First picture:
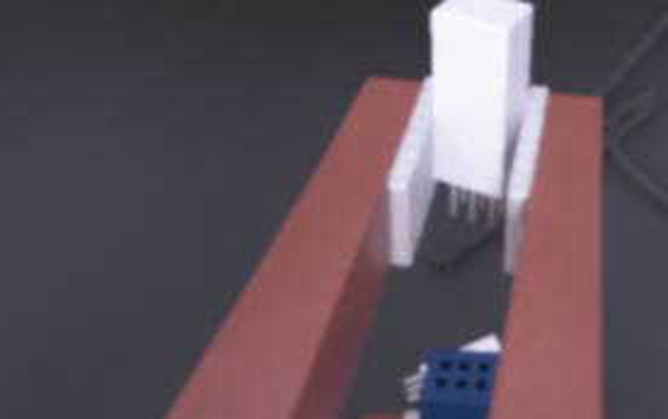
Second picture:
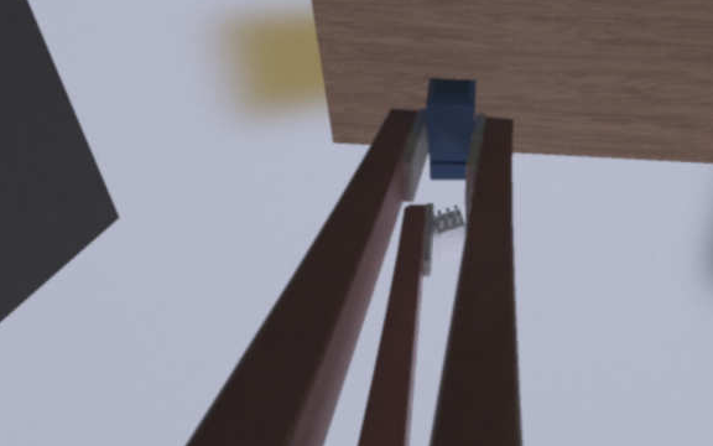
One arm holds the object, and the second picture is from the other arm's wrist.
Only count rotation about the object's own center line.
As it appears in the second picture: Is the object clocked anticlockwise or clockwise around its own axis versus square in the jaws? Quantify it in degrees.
anticlockwise, 18°

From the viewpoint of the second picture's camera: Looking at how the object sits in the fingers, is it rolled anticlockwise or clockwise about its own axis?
anticlockwise

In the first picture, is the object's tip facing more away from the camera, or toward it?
away
